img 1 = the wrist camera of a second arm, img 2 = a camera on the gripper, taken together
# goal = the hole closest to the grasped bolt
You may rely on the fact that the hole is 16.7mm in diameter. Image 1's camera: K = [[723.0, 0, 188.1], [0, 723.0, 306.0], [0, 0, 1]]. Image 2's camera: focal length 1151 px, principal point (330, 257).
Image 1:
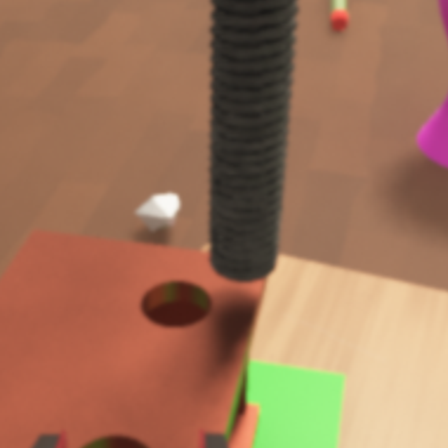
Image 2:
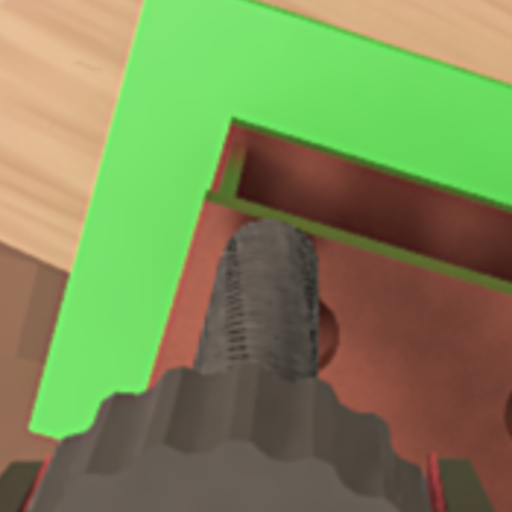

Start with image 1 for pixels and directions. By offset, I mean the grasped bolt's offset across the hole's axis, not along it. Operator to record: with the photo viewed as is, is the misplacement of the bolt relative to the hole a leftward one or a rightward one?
Rightward

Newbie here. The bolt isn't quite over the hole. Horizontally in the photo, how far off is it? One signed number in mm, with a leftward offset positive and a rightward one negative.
-15.5 mm

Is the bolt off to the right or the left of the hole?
It's off to the right.

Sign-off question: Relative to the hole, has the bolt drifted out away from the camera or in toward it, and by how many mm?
Out away from the camera, 4.5 mm

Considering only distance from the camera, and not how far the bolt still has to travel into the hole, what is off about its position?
It is too far from the camera

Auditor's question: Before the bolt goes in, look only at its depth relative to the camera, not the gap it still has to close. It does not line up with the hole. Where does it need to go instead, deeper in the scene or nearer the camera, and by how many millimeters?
Nearer the camera, 4.5 mm
